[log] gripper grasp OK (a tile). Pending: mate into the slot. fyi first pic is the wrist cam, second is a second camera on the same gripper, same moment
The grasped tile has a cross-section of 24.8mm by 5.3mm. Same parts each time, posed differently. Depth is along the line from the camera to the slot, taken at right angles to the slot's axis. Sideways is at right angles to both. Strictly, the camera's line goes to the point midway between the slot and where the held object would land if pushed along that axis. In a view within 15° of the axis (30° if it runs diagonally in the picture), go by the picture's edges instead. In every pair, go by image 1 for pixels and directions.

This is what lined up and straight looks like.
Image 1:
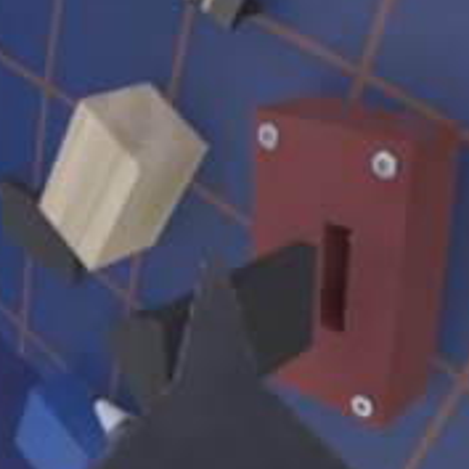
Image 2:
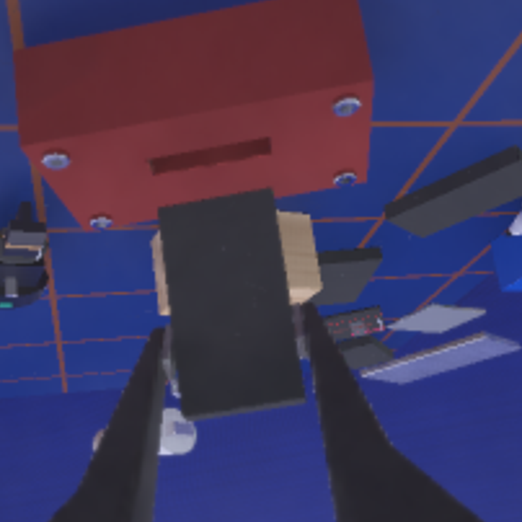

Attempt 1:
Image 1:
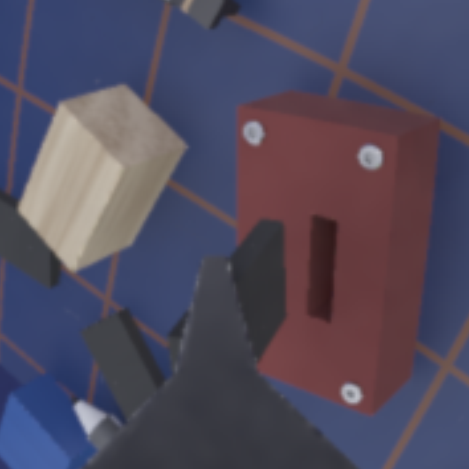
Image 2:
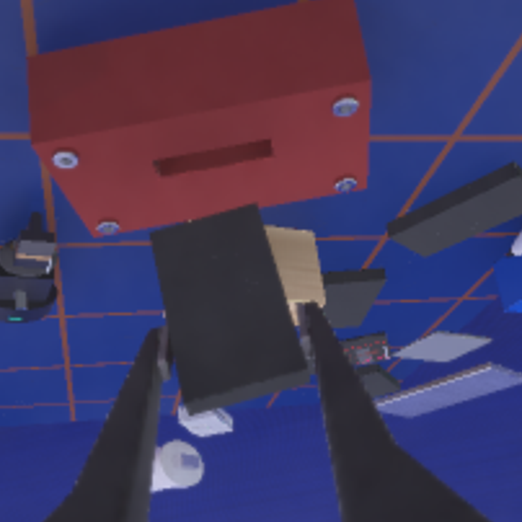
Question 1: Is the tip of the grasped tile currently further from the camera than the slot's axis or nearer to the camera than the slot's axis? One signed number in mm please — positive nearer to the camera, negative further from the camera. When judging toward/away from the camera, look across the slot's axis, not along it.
-0.1
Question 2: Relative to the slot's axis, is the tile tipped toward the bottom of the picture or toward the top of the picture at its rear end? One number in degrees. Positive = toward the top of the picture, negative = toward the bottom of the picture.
-15
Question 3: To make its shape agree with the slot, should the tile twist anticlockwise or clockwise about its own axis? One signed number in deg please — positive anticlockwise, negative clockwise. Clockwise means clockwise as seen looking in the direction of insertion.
0
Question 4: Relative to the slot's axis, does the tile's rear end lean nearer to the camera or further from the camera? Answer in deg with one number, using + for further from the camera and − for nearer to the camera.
-6
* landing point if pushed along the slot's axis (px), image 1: x=307, y=249

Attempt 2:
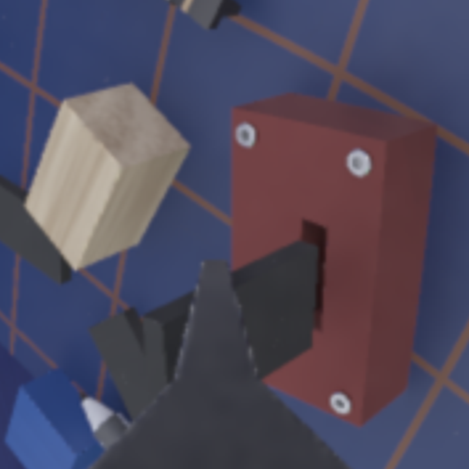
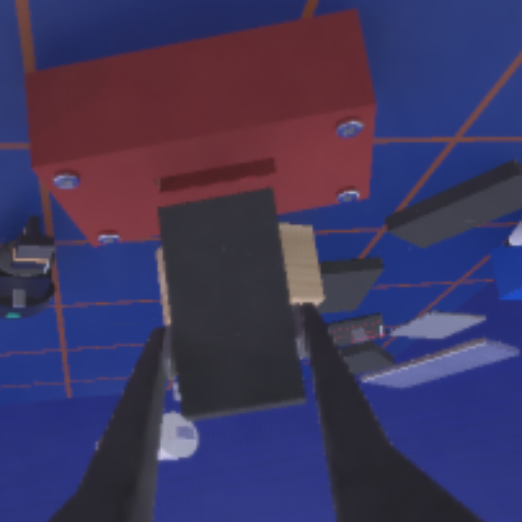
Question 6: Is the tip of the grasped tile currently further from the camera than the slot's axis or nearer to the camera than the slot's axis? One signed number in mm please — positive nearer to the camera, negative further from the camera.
3.9
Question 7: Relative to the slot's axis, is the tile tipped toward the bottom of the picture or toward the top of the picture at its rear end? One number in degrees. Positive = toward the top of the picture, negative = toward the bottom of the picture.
0
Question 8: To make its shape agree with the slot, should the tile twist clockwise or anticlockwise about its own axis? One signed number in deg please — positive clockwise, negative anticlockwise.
0
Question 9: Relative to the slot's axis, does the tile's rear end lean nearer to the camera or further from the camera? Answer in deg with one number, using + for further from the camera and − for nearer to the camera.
0
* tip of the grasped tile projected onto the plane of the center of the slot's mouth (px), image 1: x=328, y=281

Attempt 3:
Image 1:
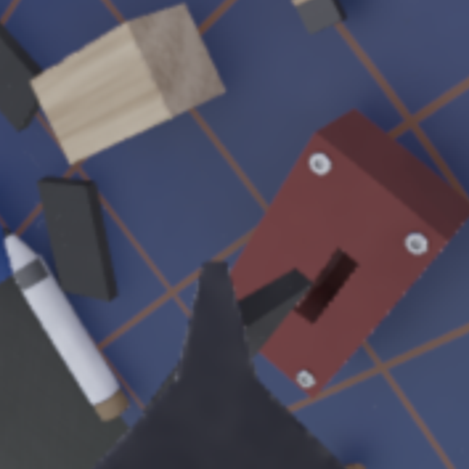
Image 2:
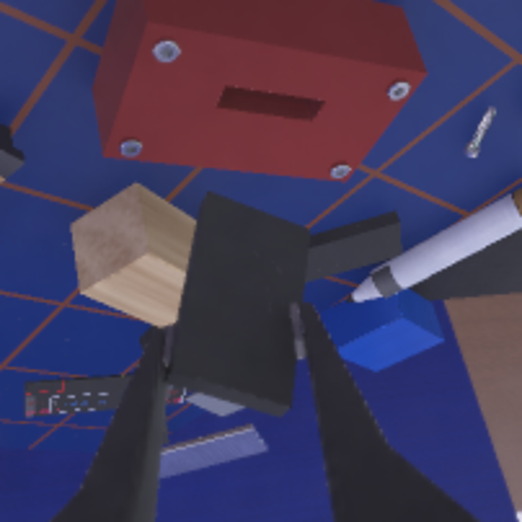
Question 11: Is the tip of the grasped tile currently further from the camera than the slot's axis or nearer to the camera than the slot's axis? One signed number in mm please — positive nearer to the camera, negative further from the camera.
10.0
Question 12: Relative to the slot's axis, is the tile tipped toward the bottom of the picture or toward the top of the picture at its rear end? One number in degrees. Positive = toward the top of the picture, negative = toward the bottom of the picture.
3
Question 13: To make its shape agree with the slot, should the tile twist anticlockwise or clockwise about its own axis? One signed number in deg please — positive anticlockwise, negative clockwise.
0
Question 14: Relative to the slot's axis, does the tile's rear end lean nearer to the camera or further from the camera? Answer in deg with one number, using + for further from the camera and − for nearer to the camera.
-20
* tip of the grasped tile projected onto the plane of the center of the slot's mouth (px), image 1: x=336, y=257

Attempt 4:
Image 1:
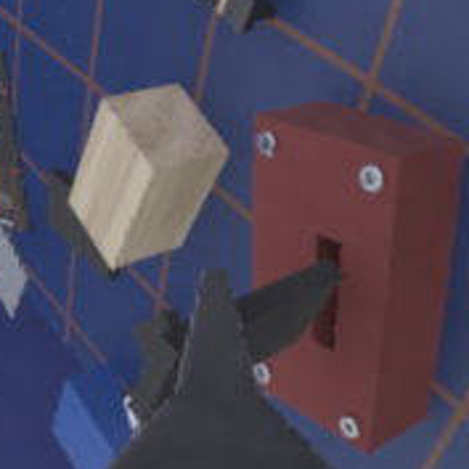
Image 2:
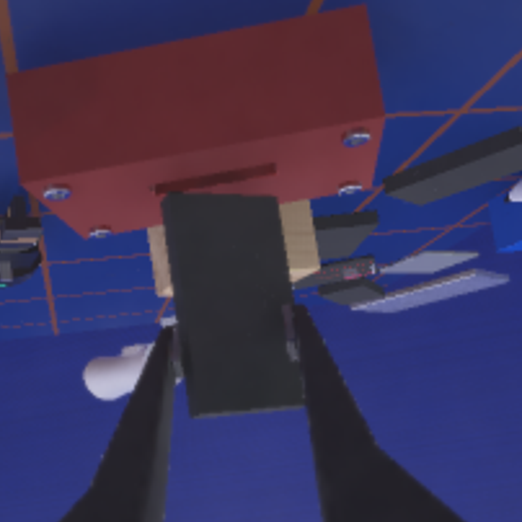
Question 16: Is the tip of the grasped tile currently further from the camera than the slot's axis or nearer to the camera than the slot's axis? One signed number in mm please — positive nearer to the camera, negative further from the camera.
-0.3
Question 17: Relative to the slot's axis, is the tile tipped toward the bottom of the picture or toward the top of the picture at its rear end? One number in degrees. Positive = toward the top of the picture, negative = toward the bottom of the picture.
-3
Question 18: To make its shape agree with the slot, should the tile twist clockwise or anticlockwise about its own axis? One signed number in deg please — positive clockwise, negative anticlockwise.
-30
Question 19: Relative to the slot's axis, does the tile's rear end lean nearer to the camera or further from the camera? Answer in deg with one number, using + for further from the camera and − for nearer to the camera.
-3
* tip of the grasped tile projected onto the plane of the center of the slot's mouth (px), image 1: x=325, y=296
